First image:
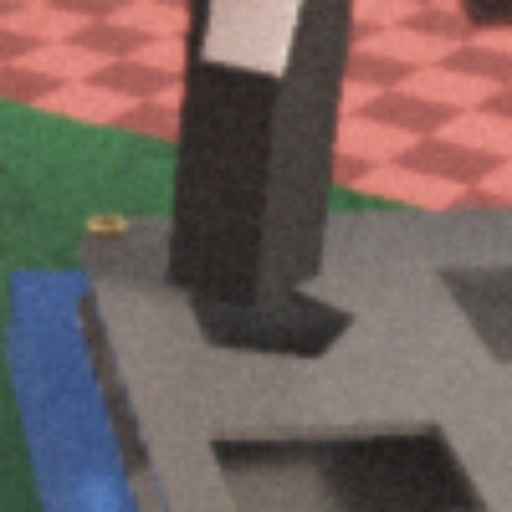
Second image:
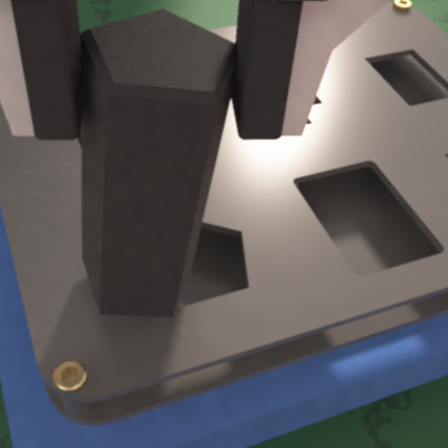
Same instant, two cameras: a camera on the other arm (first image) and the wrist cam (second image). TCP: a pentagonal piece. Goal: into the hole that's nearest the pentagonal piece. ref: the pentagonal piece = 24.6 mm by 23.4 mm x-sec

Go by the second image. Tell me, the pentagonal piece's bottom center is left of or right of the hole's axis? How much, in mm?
left, 13.2 mm
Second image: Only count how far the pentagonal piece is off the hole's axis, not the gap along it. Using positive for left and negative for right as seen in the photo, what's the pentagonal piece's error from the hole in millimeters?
+13.2 mm
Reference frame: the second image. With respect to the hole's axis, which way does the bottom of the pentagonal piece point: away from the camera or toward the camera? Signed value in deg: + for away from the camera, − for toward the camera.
-1
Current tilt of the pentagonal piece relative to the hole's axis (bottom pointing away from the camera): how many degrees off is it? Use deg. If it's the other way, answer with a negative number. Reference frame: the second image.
-1
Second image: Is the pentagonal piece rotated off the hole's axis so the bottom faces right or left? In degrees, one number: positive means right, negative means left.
-5
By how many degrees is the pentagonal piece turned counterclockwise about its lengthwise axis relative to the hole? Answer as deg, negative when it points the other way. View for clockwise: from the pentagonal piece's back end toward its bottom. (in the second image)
-18
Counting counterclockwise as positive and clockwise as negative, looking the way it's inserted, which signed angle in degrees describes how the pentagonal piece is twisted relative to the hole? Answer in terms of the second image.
-18°
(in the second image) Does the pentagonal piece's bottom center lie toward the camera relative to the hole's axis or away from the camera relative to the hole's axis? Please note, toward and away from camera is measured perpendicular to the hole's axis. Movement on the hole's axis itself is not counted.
toward
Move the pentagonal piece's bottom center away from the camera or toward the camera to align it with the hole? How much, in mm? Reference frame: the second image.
away, 7.0 mm
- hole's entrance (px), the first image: (269, 319)
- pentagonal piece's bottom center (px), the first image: (237, 272)
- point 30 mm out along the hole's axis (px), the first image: (288, 141)
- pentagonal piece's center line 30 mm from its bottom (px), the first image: (254, 105)
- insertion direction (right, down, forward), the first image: [0.03, 0.87, 0.50]
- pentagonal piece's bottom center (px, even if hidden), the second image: (137, 278)
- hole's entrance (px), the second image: (196, 258)
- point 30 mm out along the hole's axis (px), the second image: (205, 161)
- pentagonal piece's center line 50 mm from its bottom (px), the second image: (159, 87)
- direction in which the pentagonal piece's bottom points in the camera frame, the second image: [-0.13, 0.63, 0.76]
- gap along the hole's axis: 1.2 mm
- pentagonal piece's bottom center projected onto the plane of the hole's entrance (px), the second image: (137, 281)
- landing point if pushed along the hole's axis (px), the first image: (237, 278)
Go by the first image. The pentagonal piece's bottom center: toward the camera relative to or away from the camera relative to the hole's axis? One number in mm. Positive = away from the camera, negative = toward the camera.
+13.8
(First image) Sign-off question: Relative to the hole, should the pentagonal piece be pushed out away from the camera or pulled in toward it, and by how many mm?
In toward the camera, 13.8 mm
